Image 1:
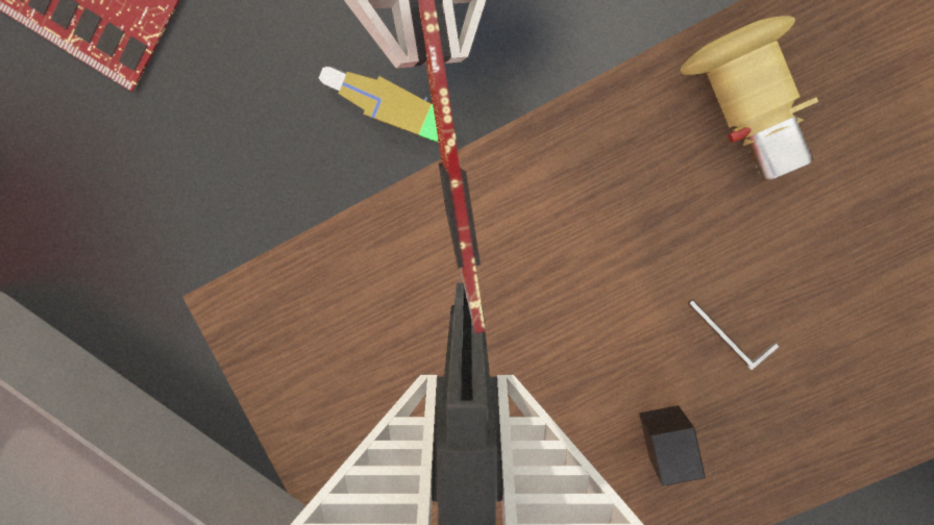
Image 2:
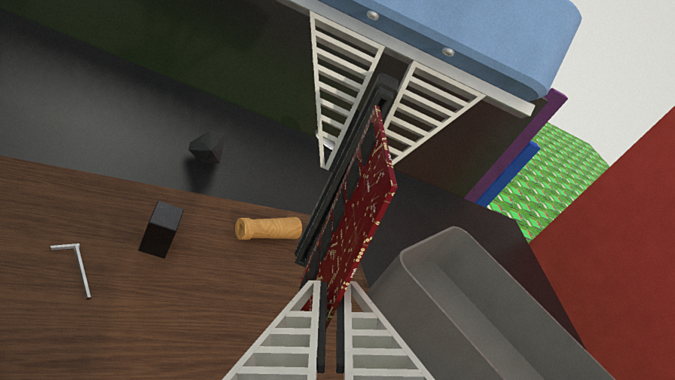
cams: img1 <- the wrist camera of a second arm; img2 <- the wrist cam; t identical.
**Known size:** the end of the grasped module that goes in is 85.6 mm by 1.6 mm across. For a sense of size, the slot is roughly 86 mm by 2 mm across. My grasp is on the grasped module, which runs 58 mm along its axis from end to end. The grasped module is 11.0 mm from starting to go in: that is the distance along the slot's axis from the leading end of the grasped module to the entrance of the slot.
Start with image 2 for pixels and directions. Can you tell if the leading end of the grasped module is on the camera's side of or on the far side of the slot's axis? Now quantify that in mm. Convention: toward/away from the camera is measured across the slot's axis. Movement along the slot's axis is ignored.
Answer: 0.5 mm to the camera's side
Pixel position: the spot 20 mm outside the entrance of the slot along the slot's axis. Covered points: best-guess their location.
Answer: (331, 213)
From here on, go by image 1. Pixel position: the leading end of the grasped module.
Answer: (465, 277)
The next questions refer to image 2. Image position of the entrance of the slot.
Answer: (338, 189)
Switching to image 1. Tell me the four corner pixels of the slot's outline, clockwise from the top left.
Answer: (463, 285), (470, 285), (473, 395), (460, 395)
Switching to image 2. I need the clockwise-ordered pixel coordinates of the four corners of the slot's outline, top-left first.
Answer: (378, 102), (383, 104), (305, 260), (301, 259)
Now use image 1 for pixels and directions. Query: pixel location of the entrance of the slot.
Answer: (466, 324)
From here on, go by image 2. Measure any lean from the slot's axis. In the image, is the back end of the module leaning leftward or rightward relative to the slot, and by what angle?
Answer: Rightward, 9°
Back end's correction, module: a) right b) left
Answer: b
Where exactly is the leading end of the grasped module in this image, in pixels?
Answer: (335, 201)
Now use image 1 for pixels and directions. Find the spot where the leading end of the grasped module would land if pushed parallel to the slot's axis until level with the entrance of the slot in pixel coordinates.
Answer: (465, 325)
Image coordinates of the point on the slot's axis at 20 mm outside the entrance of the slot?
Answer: (466, 236)
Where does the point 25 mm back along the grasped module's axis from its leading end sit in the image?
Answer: (448, 164)
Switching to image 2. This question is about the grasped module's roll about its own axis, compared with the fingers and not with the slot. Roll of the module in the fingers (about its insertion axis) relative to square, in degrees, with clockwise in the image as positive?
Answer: 19°
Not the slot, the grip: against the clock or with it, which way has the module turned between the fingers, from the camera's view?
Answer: with
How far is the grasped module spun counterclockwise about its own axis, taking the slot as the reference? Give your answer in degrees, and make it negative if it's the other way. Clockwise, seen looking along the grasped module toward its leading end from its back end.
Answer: 3
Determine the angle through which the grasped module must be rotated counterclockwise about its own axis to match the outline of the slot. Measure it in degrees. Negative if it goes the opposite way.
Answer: -3
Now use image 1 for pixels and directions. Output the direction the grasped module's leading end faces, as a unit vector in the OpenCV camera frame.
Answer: [0.15, 0.97, 0.18]
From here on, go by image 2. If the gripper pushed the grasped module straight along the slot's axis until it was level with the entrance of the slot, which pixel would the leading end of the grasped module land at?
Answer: (339, 188)
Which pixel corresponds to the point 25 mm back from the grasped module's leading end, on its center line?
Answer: (335, 238)
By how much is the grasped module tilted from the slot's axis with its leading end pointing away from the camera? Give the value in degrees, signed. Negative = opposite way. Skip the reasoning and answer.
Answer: -1
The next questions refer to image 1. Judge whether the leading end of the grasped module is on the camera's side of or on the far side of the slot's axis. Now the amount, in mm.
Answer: 0.6 mm to the camera's side
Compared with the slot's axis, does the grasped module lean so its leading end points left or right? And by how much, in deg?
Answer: 9 deg right
